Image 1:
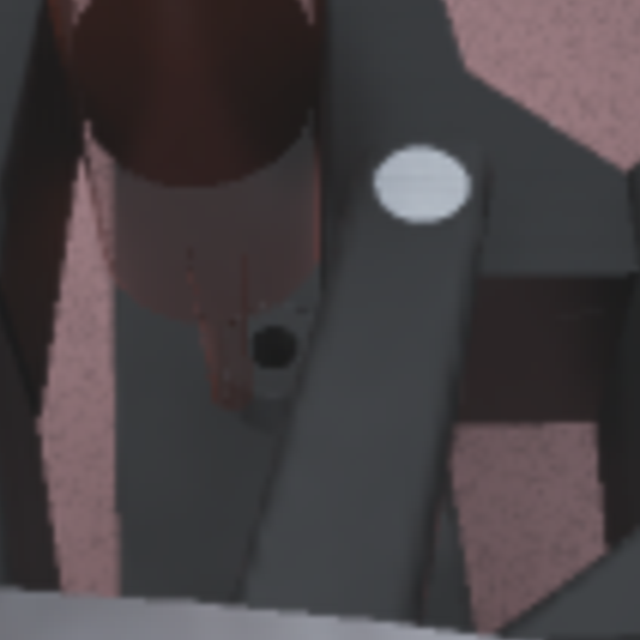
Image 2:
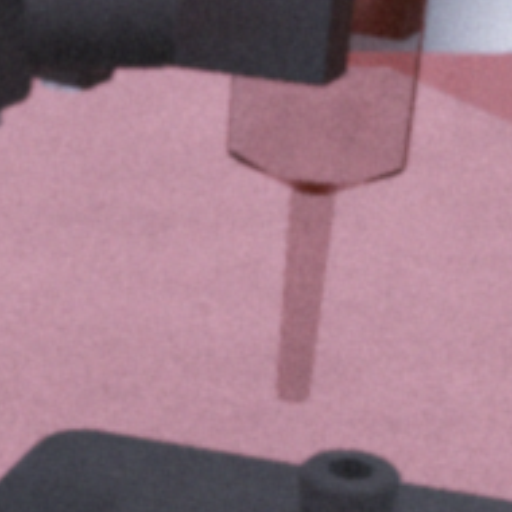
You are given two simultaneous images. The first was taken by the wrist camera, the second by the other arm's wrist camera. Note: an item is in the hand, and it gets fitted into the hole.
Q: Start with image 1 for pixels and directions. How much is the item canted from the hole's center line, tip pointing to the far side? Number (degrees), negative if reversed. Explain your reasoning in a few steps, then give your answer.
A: If it were straight, the item would be seen about 28° from end-on
It's seen about 30° from end-on
Its top leans 30 - 28 = 2° to the far side, so its tip points to the near side
So: -2
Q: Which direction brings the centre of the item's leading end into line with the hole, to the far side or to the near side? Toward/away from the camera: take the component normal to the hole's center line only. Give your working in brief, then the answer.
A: Image 1: tip at (231, 394), hole at (273, 347)
Image 2: tip at (292, 396), hole at (350, 469)
Let g be the gap along the axis, d the offset away from image 1's camera, and s the offset to the right in image 1
s ≈ -4.2 mm
In image 1 it looks -3.6 mm out along the axis: 0.5 g + 0.86 d + 0.03 s = -3.6
In image 2 it looks 6.6 mm out along the axis: 0.9 g - 0.05 d - 0.44 s = 6.6
Solving: g = 4.9 mm, d = -6.9 mm
So: Far side
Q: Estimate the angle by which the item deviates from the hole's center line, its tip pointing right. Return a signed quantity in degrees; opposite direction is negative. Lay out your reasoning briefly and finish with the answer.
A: Tip at (231, 394)
30 mm back along its center line: (206, 175)
If it were straight, that would be at (197, 186)
The difference has a component of 10.0 px right
At about 14.64 px/mm, that's 10.0 / 14.64 = 0.7 mm
Its top leans asin(0.7 / 30) = 1° that way, so its tip points left
So: -1
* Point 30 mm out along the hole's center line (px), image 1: (251, 144)
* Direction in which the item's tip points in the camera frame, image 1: [0.00, 0.68, 0.73]
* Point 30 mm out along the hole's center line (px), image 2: (381, 158)
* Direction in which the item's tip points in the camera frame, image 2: [-0.08, 0.87, 0.49]
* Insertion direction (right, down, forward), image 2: [-0.06, 0.88, 0.47]
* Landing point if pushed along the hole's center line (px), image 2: (289, 441)
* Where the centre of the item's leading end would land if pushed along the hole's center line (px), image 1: (236, 420)
